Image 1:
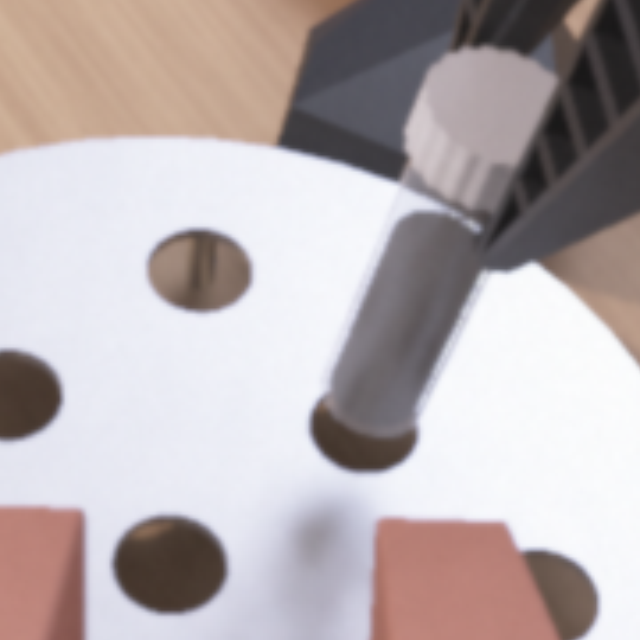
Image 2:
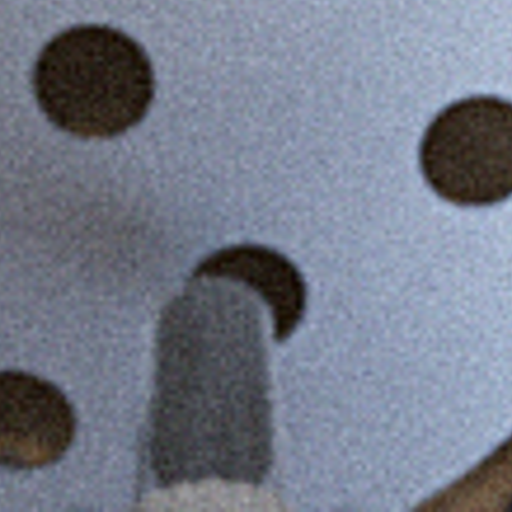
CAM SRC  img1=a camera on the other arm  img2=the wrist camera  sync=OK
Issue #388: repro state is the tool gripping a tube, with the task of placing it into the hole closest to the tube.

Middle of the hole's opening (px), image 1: (364, 427)
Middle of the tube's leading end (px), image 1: (371, 396)
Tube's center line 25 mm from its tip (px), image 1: (421, 284)
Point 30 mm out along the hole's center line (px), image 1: (388, 304)
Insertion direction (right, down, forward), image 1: [-0.04, 0.48, 0.87]
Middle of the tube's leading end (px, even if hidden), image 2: (209, 323)
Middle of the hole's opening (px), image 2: (246, 298)
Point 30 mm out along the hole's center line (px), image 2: (249, 374)
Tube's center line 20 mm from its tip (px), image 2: (210, 401)
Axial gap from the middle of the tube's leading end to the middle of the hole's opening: 14.9 mm
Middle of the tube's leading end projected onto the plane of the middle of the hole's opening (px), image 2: (210, 289)
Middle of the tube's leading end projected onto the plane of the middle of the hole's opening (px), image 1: (359, 454)
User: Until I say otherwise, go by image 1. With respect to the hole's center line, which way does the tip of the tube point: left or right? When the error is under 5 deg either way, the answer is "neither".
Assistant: Left
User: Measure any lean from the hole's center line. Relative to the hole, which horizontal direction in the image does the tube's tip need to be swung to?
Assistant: Right
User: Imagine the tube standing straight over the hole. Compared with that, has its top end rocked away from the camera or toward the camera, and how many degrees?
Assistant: Away from the camera, 4 degrees.
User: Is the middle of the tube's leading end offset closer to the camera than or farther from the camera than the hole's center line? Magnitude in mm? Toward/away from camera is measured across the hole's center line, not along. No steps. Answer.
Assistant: 5.1 mm closer
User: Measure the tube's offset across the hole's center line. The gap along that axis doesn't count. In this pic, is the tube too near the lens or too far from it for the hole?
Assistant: Too near
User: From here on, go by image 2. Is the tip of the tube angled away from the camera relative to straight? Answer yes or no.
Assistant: no
